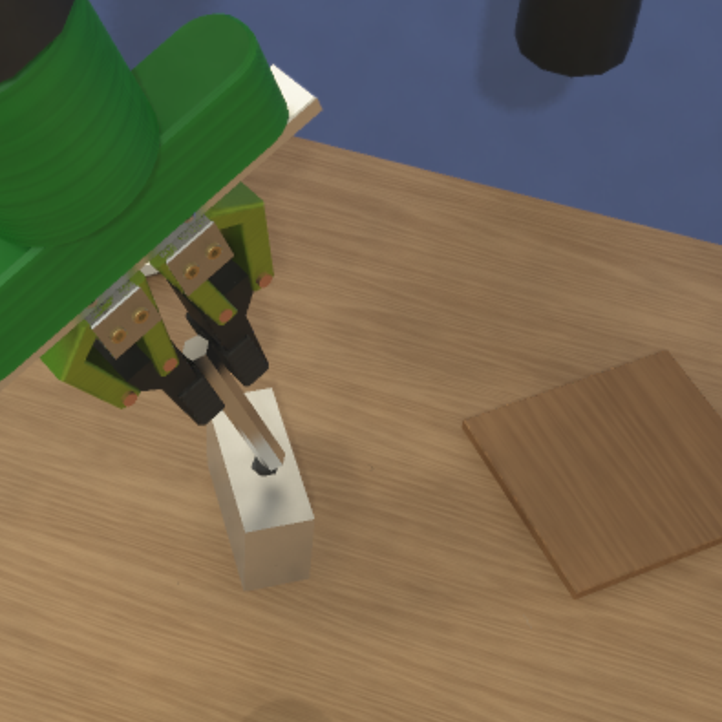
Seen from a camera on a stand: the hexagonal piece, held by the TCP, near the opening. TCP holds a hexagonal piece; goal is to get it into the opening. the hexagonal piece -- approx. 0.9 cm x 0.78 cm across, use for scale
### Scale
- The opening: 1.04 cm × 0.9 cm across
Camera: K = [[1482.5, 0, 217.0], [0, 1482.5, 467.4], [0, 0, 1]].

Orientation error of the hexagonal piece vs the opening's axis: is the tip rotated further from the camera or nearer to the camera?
Further

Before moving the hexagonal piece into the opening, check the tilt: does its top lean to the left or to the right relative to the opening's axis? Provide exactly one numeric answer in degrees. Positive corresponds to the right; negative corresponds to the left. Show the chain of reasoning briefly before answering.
Tip at (273, 458)
50 mm back along its center line: (224, 389)
If it were straight, that would be at (278, 365)
The difference has a component of 52.1 px to the left
At about 3.17 px/mm, that's 52.1 / 3.17 = 16.4 mm
Its top leans asin(16.4 / 50) = 19° that way, so its tip points to the right
So: -19

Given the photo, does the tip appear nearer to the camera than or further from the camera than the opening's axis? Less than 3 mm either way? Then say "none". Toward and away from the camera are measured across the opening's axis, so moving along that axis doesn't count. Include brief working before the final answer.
Tip at (273, 458), opening at (265, 465)
Gap along the axis ≈ 9.3 mm
Pushed straight in, it lands at (272, 474)
Its miss has a component of 9.3 px nearer to the camera
Scale that way ≈ 2.32 px/mm
Offset = 9.3 / 2.32 = 4.0 mm
So: Nearer
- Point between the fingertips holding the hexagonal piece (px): (215, 376)
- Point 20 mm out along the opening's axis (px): (266, 430)
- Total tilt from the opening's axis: 21°
